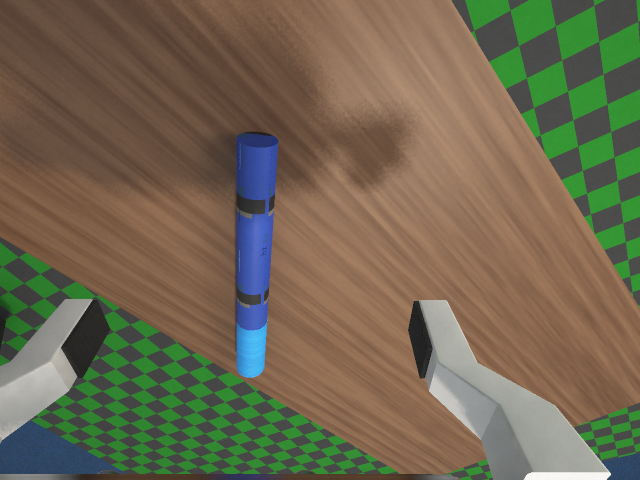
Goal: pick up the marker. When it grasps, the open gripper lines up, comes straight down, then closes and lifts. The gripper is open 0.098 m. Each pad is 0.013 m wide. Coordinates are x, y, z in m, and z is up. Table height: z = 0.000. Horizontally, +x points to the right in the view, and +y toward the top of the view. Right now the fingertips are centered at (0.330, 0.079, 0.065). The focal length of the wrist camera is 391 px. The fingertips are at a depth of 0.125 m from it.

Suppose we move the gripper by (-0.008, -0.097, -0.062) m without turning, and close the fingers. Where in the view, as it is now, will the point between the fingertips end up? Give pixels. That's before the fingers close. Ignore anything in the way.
(272, 353)

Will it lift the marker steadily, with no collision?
Yes.
